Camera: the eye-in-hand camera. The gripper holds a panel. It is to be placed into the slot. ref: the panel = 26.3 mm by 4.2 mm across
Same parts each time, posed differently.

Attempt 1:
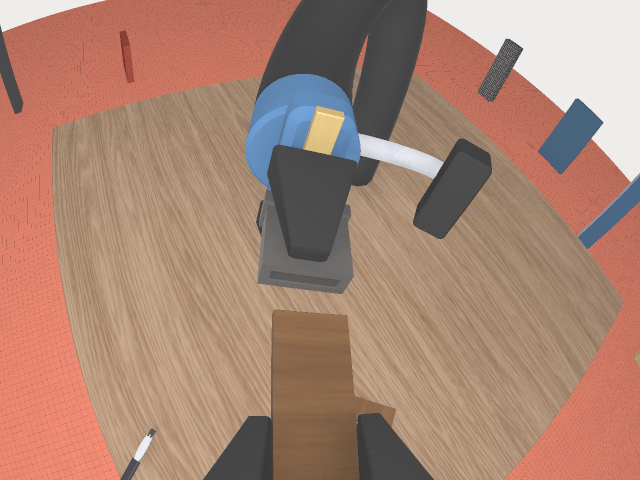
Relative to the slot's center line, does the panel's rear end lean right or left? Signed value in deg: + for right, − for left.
1

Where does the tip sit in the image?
(310, 314)

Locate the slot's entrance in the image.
(304, 280)

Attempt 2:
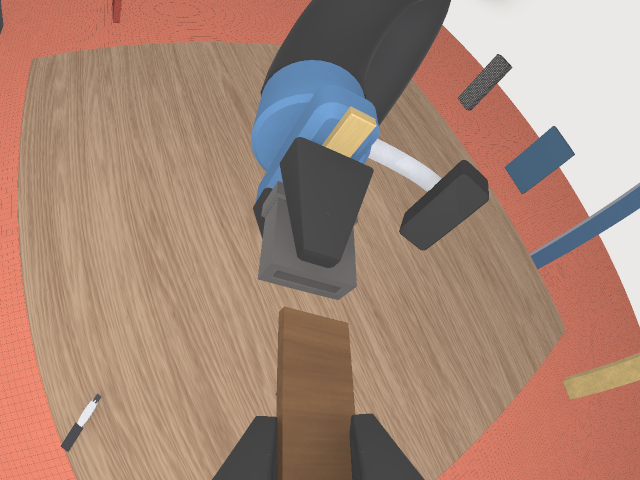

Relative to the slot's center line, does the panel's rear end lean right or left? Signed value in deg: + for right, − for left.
2

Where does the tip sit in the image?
(314, 317)

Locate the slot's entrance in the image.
(307, 283)

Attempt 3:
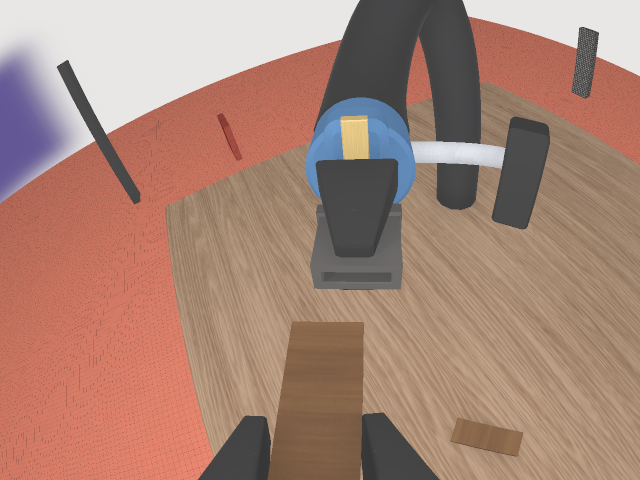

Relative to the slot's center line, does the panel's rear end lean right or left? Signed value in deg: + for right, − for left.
2

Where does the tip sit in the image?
(327, 324)

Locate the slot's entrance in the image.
(356, 278)

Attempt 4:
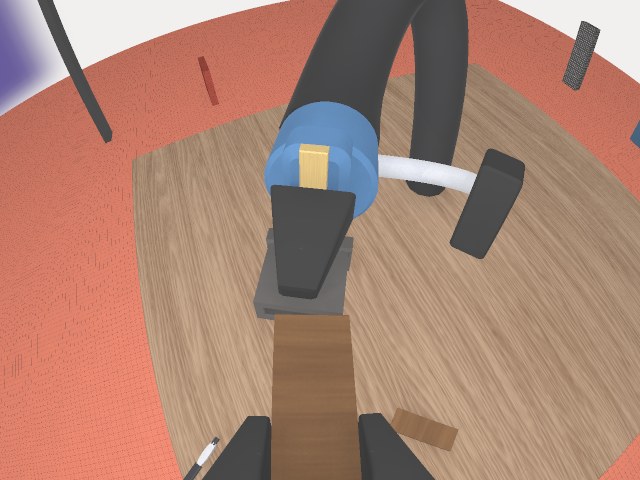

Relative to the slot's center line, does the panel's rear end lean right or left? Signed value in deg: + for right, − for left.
9

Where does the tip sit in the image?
(311, 317)

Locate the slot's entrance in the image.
(297, 316)

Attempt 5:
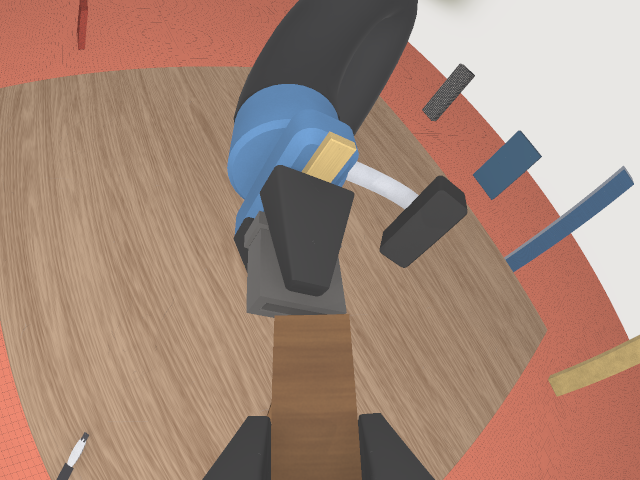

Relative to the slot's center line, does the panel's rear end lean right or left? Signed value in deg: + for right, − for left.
-3

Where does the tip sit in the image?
(311, 317)

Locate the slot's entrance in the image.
(297, 313)

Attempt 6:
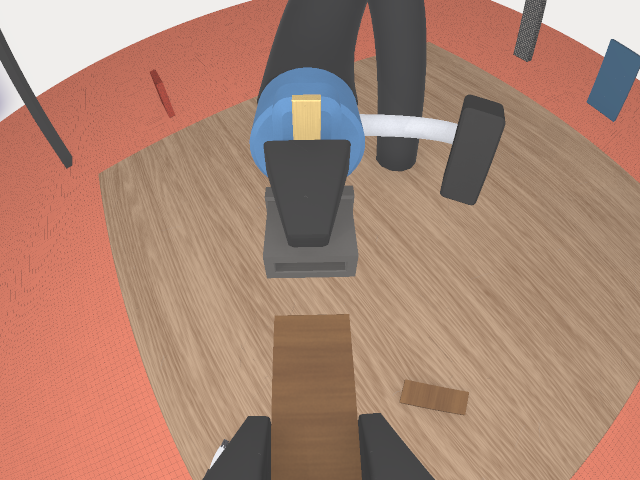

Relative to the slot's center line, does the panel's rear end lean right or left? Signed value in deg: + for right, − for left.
0

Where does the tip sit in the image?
(311, 317)

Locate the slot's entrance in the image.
(310, 267)

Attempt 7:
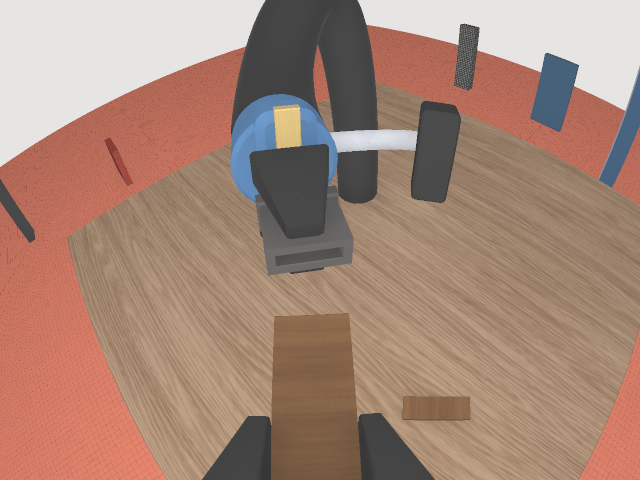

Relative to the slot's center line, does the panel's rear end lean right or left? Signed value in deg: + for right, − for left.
-11

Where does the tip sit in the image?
(311, 317)

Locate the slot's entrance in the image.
(310, 257)
